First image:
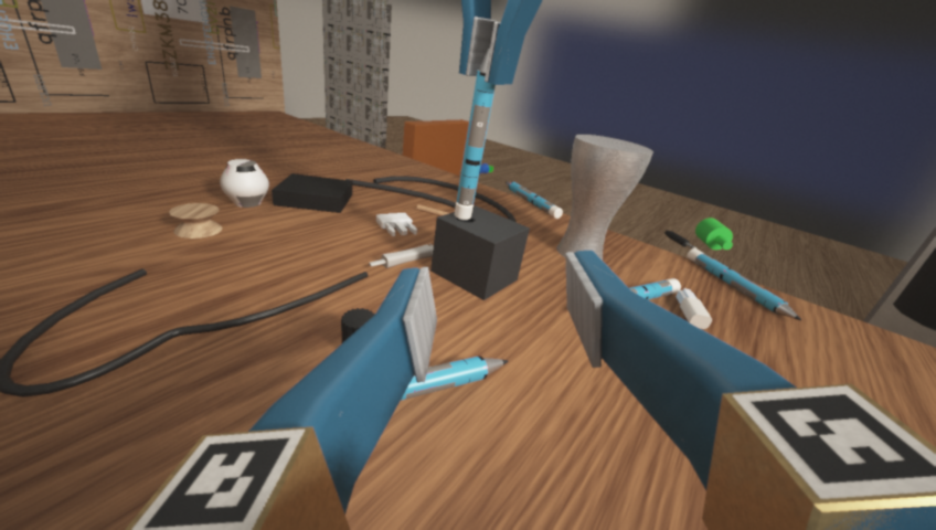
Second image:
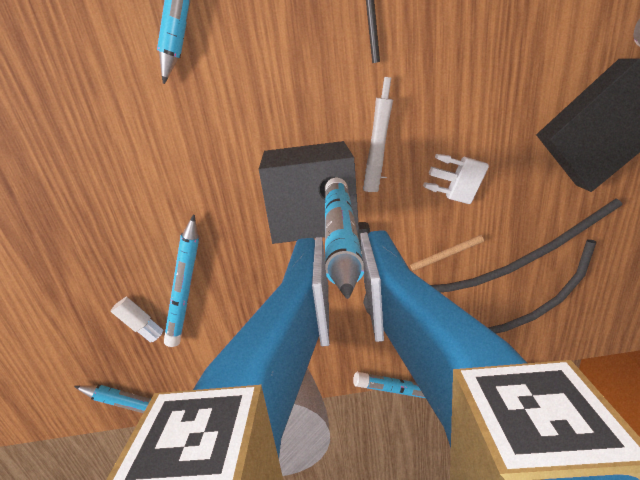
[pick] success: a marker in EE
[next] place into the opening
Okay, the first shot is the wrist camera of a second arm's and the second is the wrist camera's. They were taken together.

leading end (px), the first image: (462, 216)
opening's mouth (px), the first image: (465, 218)
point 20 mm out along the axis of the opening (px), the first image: (469, 193)
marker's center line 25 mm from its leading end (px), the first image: (467, 185)
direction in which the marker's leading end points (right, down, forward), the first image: [-0.17, 0.82, 0.55]
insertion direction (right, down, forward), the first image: [-0.15, 0.87, 0.47]
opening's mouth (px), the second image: (331, 189)
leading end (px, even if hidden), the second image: (336, 188)
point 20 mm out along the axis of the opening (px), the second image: (335, 201)
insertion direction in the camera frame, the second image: [-0.07, -0.44, 0.90]
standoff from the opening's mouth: 0.11 cm
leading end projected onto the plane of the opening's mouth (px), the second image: (336, 187)
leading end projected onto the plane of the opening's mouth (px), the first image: (462, 217)
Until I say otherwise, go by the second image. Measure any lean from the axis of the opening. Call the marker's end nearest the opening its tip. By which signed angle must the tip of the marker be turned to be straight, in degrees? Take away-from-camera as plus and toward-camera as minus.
-4°
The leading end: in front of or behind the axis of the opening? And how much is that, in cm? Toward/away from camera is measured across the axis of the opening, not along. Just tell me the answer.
0.01 cm in front
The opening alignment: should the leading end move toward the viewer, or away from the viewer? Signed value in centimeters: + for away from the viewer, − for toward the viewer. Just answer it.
0.01
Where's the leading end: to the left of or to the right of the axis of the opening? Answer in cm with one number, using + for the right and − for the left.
0.28
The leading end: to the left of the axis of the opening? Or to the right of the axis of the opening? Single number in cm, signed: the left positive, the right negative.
-0.28
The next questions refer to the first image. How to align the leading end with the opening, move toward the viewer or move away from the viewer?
toward
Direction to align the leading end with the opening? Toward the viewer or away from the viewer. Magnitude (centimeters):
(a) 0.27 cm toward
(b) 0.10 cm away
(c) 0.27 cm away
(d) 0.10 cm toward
d
